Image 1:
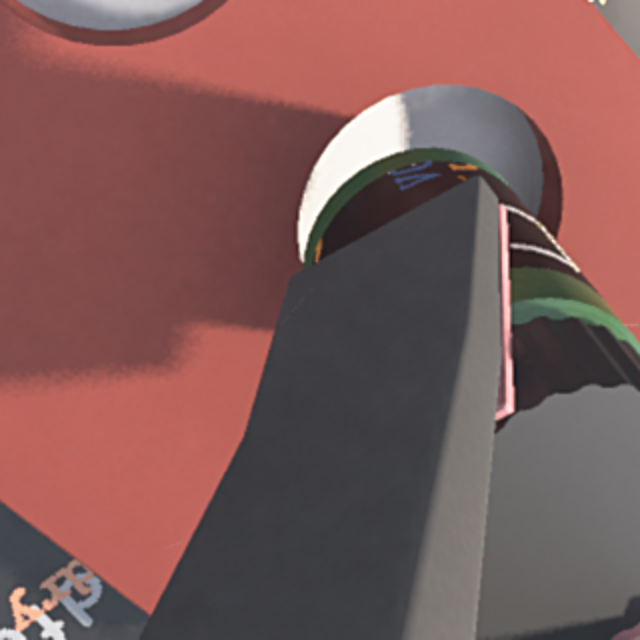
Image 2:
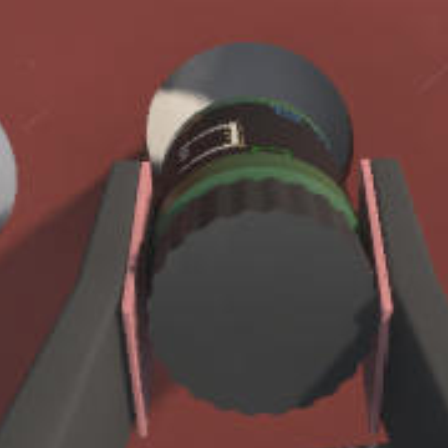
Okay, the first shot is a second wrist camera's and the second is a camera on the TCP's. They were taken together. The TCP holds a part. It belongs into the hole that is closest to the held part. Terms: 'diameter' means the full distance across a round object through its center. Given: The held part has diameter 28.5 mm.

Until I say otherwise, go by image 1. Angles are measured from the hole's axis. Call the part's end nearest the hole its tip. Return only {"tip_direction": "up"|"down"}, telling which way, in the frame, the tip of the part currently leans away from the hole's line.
{"tip_direction": "up"}

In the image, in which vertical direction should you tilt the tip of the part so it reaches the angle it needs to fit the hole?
Down

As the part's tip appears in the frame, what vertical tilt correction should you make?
Tip tilted down

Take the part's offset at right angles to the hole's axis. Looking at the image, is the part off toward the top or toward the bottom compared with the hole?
It's off toward the bottom of the image.

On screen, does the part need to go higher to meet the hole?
Yes

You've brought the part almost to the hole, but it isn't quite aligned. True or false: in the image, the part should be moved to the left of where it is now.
False

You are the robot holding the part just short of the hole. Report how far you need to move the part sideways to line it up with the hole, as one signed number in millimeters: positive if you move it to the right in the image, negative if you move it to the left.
+4 mm

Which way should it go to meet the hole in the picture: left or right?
Right
